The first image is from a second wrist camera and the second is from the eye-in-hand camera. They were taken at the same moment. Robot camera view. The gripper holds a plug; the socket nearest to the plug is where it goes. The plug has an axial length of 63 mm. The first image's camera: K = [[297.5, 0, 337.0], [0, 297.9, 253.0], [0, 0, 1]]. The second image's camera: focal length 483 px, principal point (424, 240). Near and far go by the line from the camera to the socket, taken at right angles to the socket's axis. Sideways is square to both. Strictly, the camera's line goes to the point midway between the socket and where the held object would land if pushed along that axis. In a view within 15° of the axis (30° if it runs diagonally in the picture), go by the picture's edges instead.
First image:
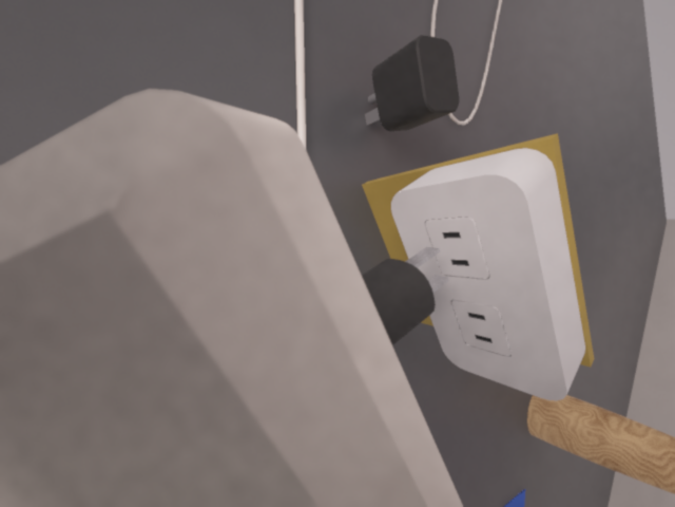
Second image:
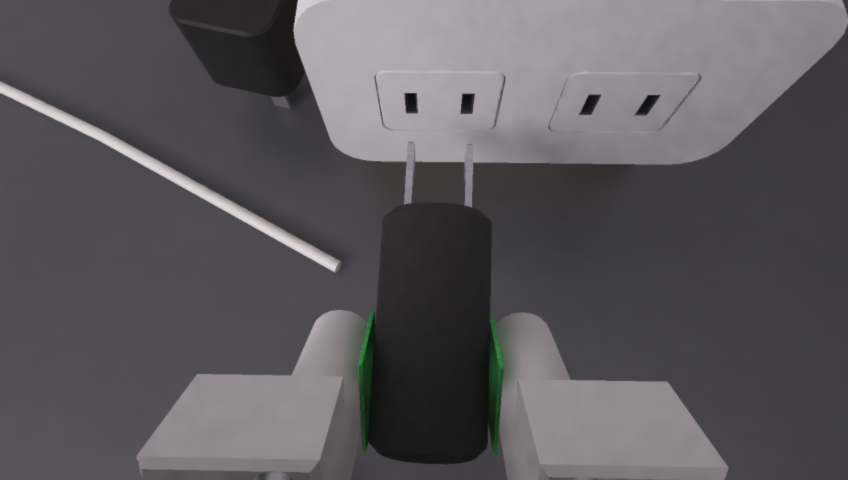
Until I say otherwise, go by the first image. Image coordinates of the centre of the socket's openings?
(455, 249)
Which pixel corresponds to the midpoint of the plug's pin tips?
(438, 263)
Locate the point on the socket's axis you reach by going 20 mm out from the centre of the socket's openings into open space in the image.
(428, 276)
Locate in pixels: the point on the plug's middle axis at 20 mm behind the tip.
(401, 289)
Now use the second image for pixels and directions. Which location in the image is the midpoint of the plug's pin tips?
(440, 147)
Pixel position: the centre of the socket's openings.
(439, 103)
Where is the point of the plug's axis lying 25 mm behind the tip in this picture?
(435, 258)
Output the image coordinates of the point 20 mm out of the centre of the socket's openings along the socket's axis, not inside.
(438, 183)
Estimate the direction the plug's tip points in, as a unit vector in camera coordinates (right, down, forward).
[0.05, -0.98, 0.20]
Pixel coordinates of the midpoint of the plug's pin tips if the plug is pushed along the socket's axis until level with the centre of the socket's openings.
(440, 108)
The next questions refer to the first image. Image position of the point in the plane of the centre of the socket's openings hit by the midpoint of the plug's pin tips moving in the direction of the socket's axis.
(452, 249)
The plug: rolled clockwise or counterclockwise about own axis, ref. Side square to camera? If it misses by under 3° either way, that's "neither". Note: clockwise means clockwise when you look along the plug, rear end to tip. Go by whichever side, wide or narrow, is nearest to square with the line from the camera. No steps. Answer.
Clockwise
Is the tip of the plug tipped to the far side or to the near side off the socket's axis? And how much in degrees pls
6° to the near side
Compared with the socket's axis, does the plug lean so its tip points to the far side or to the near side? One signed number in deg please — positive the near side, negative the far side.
6
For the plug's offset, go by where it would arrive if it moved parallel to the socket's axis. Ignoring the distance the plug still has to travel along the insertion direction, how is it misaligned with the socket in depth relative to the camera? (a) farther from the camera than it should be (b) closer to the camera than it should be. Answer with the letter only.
a
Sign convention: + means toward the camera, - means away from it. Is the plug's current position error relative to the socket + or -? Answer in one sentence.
The error is -.
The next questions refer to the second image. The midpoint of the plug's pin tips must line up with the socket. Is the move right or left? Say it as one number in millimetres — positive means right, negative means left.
0
